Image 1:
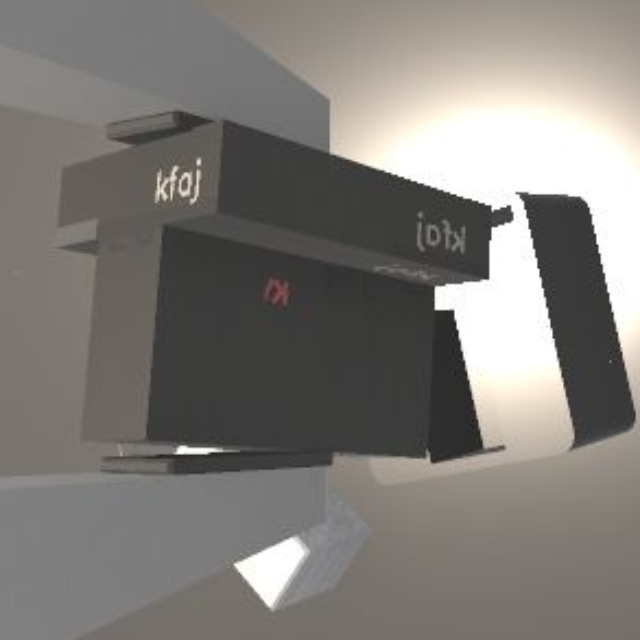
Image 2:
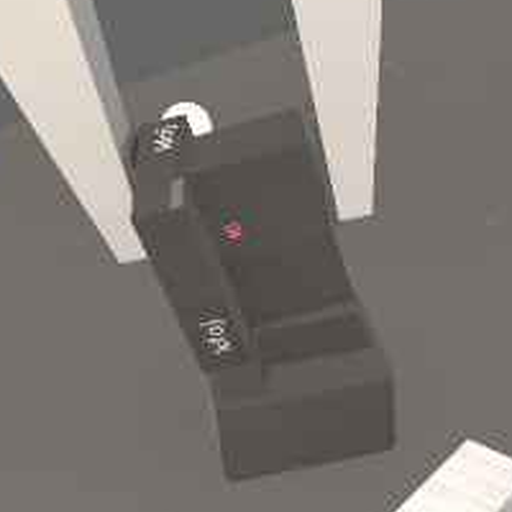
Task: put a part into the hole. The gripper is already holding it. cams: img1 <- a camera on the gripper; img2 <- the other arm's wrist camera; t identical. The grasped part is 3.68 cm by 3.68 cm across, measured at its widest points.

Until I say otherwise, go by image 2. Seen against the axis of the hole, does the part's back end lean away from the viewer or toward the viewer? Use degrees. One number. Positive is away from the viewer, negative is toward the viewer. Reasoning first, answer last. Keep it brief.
If it were straight, the part would be seen about 58° from end-on
It's seen about 51° from end-on
Its back end leans 58 - 51 = 7° toward the viewer, so its leading end points away from the viewer
Final answer: -7
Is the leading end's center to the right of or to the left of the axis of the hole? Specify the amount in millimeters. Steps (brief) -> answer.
Leading end at (277, 300), hole at (290, 343)
Gap along the axis ≈ 12.2 mm
Pushed straight in, it lands at (281, 342)
Its miss has a component of 8.8 px to the left
Scale that way ≈ 4.12 px/mm
Offset = 8.8 / 4.12 = 2.1 mm
Final answer: 2.1 mm left
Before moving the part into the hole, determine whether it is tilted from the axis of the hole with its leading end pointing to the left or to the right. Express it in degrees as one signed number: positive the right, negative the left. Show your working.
Leading end at (277, 300)
30 mm back along its center line: (239, 202)
If it were straight, that would be at (268, 188)
The difference has a component of 29.5 px to the left
At about 4.5 px/mm, that's 29.5 / 4.5 = 6.6 mm
Its back end leans asin(6.6 / 30) = 13° that way, so its leading end points to the right
Final answer: 13
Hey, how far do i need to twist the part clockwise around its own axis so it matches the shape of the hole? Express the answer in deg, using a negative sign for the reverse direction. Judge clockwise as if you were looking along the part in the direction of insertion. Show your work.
Across its leading end, its midline runs from (203, 320) to (352, 280)
Matched to the hole, that would run from (204, 327) to (350, 273)
So it's rolled about 8° clockwise
Final answer: -8
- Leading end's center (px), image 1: (399, 338)
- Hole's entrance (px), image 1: (443, 345)
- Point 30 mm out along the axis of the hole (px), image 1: (315, 364)
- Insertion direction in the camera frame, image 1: [0.49, -0.10, 0.87]
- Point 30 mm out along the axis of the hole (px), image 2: (281, 236)
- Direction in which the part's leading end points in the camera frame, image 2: [0.22, 0.77, 0.59]
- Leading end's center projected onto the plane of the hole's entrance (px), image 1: (446, 332)
